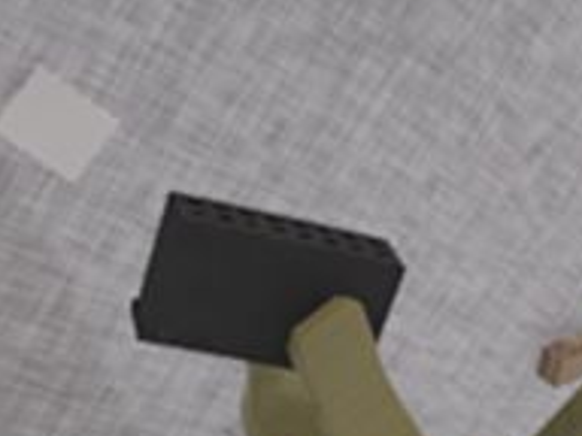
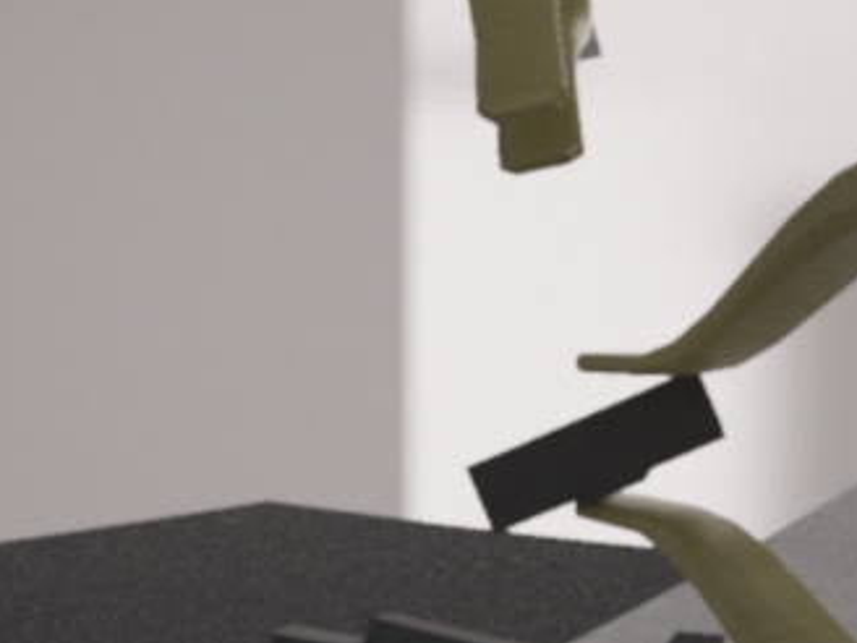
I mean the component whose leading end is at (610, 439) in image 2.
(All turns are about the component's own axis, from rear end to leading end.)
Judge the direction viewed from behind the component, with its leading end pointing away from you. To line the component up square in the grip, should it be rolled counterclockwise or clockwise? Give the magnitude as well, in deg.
Clockwise, 24 degrees
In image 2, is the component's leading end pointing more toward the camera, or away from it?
Away
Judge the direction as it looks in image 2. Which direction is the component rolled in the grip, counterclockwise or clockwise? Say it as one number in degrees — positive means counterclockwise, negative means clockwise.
24
